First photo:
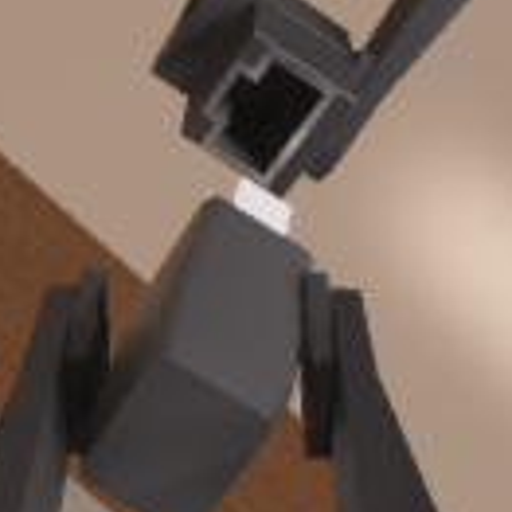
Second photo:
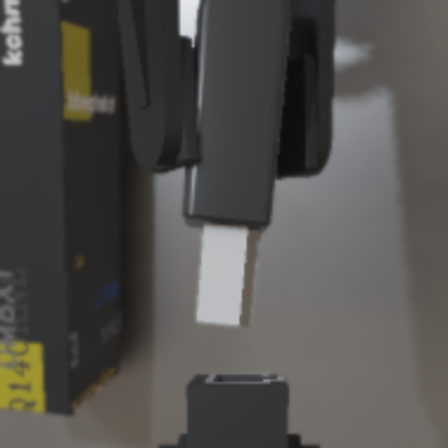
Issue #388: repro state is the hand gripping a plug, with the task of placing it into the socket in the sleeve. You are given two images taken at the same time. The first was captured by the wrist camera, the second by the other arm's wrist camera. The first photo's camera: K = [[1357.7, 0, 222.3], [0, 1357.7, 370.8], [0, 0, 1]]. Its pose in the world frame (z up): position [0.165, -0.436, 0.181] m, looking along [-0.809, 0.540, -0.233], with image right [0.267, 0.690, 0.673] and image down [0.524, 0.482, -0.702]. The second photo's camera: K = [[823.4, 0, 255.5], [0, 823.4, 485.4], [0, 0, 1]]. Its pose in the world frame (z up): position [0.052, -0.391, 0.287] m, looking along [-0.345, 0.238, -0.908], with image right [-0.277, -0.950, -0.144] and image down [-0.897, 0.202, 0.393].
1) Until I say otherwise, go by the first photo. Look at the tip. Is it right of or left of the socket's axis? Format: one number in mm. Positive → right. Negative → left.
-2.4
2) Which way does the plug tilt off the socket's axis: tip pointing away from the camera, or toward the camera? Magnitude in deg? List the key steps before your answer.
If it were straight, the plug would be seen about 25° from end-on
It's seen about 23° from end-on
Its tail end leans 25 - 23 = 2° toward the camera, so its tip points away from the camera
Answer: Away, 2°
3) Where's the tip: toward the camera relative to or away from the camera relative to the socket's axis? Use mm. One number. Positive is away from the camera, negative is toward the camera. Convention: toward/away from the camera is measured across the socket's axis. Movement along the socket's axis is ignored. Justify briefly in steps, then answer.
The first photo: tip at (240, 231), socket at (268, 119)
The second photo: tip at (217, 323), socket at (238, 378)
Let g be the gap along the axis, d the offset away from the first photo's camera, and s the offset to the right in the first photo
s ≈ -2.4 mm
In the first photo it looks 12.8 mm out along the axis: 0.34 g + 0.94 d + 0.02 s = 12.8
In the second photo it looks 8.7 mm out along the axis: 1.0 g + 0.08 d - 0.04 s = 8.7
Solving: g = 7.7 mm, d = 10.9 mm
Answer: +10.9
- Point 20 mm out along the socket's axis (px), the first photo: (265, 187)
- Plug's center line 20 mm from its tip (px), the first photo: (218, 304)
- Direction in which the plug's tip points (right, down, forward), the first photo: [0.12, -0.46, 0.88]
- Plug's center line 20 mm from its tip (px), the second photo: (228, 193)
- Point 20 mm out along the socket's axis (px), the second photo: (238, 240)
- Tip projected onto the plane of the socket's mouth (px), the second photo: (217, 372)
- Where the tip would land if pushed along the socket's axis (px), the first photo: (242, 204)
